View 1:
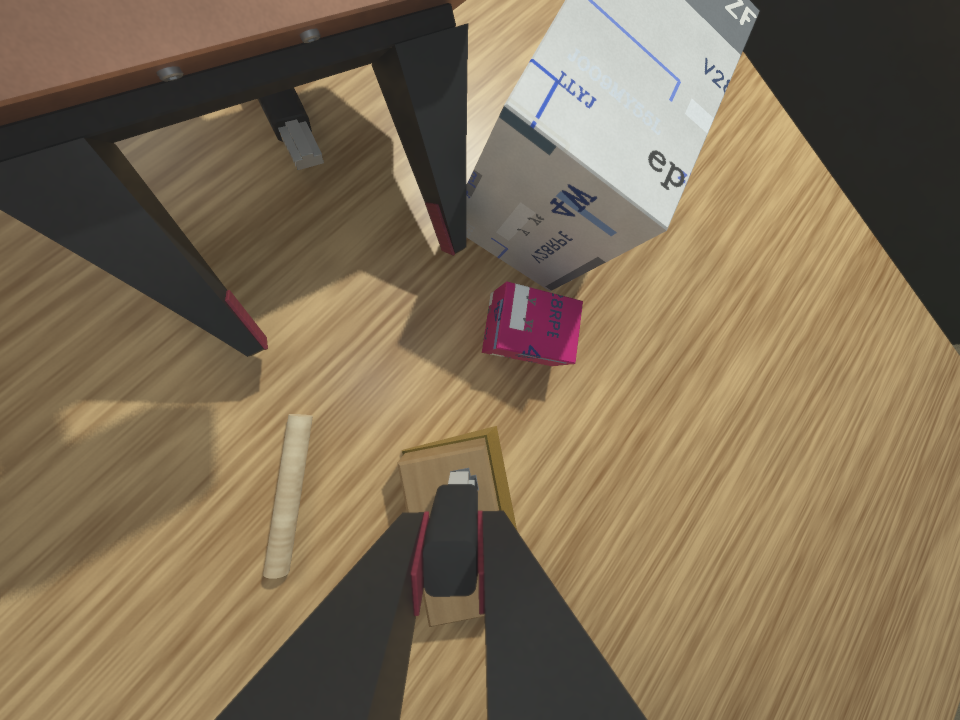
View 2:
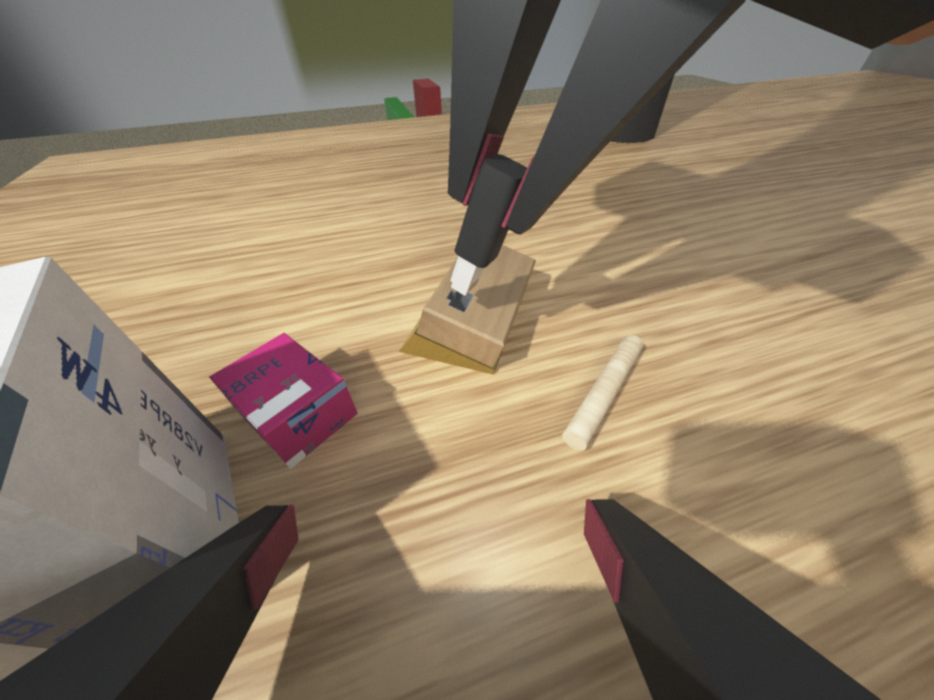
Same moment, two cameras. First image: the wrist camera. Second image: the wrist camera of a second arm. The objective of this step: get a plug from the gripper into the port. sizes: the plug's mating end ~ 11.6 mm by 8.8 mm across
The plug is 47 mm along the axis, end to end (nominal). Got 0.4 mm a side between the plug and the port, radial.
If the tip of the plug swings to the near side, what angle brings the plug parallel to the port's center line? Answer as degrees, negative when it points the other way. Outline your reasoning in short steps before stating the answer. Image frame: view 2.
If it were straight, the plug would be seen about 51° from end-on
It's seen about 54° from end-on
Its rear end leans 54 - 51 = 3° to the far side, so its tip points to the near side
So: -3

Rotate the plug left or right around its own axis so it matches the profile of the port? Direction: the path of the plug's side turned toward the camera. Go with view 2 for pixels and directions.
right

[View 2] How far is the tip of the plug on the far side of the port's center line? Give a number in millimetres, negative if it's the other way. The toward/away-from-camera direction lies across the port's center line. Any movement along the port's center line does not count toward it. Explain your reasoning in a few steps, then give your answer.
View 2: tip at [464, 285], port at [461, 300]
View 1: tip at [459, 486], port at [462, 485]
Let g be the gap along the axis, d the offset away from view 2's camera, and s the offset to the right in view 2
s ≈ -0.5 mm
In view 2 it looks 6.0 mm out along the axis: 0.75 g + 0.67 d = 6.0
In view 1 it looks 0.6 mm out along the axis: 0.33 g + 0.85 d + 0.42 s = 0.6
Solving: g = 10.9 mm, d = -3.3 mm
So: -3.3
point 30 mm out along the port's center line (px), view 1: [457, 517]
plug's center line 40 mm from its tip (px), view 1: [452, 550]
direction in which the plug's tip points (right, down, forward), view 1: [-0.01, -0.06, 1.00]
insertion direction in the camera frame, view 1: [0.00, 0.01, 1.00]
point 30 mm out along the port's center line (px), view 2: [481, 242]
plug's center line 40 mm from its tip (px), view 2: [499, 189]
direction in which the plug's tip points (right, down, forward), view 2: [-0.28, 0.64, 0.71]
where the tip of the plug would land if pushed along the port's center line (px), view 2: [458, 304]
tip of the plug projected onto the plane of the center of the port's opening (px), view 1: [461, 477]

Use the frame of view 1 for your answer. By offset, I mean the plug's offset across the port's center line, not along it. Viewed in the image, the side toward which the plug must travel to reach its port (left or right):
Right

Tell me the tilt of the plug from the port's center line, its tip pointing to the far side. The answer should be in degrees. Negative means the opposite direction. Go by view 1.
-3
